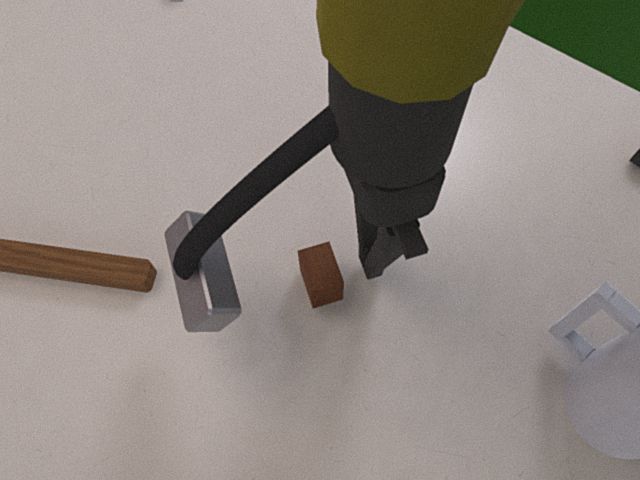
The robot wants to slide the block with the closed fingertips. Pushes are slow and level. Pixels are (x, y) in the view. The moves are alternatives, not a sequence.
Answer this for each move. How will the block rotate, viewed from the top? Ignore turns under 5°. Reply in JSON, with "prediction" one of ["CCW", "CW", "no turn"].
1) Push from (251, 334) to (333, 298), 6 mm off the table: {"prediction": "CCW"}
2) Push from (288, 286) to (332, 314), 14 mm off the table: {"prediction": "CCW"}
